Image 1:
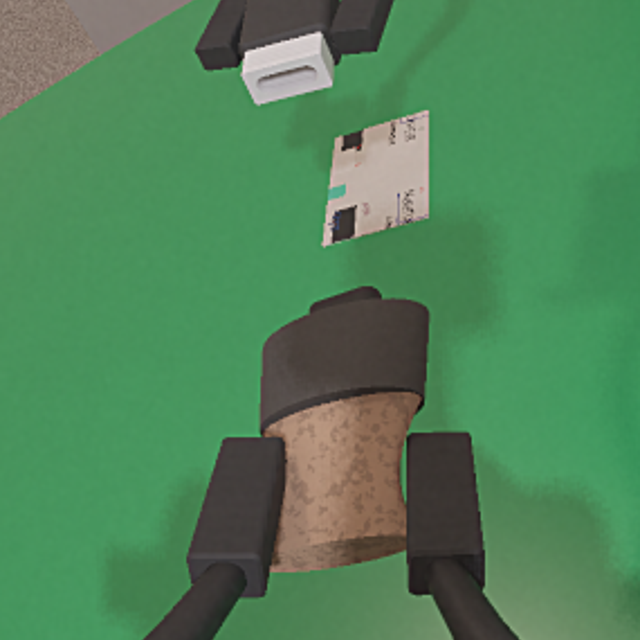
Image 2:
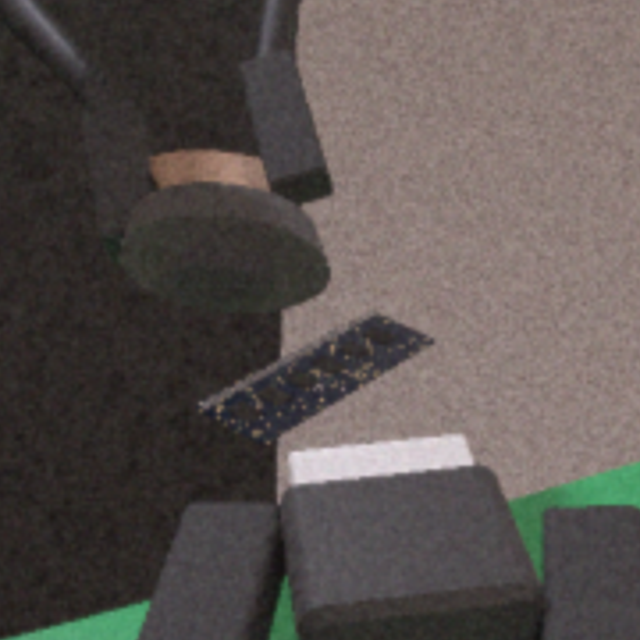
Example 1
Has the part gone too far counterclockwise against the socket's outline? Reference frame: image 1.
Yes
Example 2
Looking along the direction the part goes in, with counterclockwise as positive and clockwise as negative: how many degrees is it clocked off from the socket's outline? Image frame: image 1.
12°
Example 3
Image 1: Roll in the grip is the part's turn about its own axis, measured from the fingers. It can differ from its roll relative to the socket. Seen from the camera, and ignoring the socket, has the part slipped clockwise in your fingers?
No
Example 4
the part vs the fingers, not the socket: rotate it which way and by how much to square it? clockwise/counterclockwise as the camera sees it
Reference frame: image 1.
clockwise, 26°
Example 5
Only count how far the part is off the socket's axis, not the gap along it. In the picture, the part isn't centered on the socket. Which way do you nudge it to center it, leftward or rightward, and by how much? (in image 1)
Leftward, 13 mm
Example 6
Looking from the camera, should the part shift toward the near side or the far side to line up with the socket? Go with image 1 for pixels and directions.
Far side
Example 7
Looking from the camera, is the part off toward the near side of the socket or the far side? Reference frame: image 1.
Near side
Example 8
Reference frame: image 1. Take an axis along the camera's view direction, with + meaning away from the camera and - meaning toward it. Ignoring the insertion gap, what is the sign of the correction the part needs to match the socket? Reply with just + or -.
+
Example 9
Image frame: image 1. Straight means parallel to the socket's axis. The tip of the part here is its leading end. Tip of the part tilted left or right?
Right
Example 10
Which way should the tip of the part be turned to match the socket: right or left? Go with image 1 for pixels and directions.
Left
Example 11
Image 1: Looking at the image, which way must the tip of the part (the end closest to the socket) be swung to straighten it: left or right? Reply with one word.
left
